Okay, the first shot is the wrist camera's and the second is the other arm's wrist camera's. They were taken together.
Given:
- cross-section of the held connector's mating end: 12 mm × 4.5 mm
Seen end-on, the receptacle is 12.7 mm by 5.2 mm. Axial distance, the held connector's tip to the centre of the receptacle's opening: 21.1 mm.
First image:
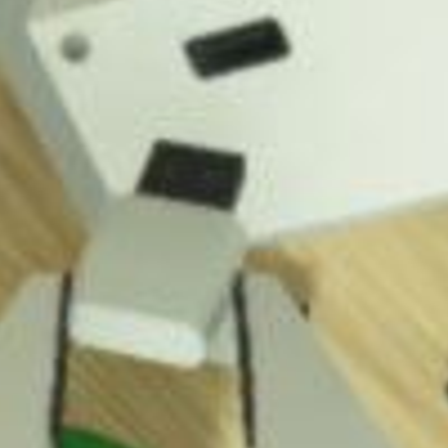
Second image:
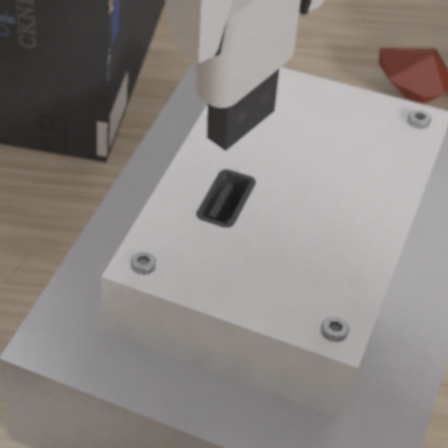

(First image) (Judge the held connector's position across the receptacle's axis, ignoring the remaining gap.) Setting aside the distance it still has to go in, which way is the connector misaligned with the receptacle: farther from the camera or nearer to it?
Farther
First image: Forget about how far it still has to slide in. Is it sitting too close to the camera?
No
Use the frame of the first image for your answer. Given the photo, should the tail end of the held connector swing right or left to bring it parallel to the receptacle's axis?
right
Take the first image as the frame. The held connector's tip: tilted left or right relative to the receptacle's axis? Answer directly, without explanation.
right
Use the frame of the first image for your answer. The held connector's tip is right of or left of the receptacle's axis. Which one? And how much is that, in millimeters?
2.9 mm left
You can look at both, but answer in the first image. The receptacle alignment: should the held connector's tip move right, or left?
right
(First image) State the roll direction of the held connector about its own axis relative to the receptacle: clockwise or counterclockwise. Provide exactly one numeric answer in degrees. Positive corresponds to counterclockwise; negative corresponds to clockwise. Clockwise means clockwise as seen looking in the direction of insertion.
-22
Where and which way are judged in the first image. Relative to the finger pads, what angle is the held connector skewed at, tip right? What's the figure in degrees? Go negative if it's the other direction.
16
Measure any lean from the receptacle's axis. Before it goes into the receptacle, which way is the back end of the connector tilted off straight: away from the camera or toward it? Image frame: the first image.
The back end is tilted 3° away from the camera.
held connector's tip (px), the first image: (200, 158)
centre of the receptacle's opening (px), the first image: (237, 48)
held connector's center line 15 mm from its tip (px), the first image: (170, 239)
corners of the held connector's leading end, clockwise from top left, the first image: (155, 136), (246, 152), (246, 180), (155, 163)
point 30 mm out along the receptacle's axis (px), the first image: (220, 186)
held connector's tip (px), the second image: (240, 124)
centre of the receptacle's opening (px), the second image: (226, 197)
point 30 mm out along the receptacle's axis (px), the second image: (247, 64)
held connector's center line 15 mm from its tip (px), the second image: (245, 58)
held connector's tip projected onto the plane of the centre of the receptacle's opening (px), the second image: (226, 214)
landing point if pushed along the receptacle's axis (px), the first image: (214, 64)
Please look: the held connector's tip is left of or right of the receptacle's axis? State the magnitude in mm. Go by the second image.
0.5 mm right
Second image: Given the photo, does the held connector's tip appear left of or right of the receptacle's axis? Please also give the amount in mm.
0.5 mm right
